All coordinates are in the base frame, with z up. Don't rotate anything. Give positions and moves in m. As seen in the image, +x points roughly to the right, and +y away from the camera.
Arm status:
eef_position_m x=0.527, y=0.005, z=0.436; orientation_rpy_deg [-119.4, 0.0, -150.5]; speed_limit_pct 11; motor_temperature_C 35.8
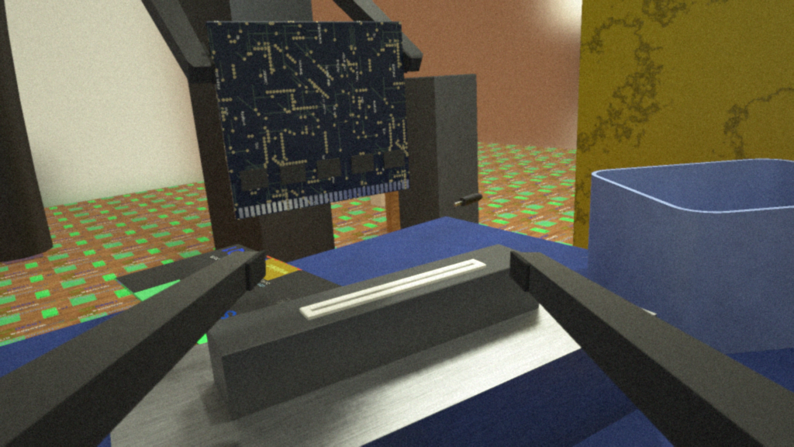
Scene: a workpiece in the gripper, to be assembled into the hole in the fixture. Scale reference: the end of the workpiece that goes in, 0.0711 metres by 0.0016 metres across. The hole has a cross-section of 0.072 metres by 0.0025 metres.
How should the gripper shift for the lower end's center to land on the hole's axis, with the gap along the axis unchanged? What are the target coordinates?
x=0.552, y=-0.004, z=0.436

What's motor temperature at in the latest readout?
35.8 C
